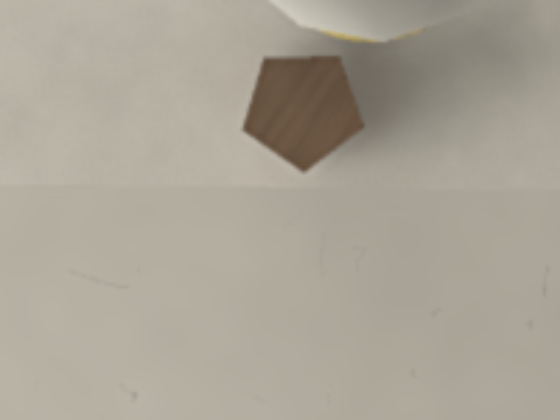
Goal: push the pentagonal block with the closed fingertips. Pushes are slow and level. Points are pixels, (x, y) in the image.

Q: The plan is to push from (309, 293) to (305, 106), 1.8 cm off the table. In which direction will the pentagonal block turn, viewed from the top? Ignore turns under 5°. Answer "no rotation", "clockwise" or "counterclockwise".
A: no rotation
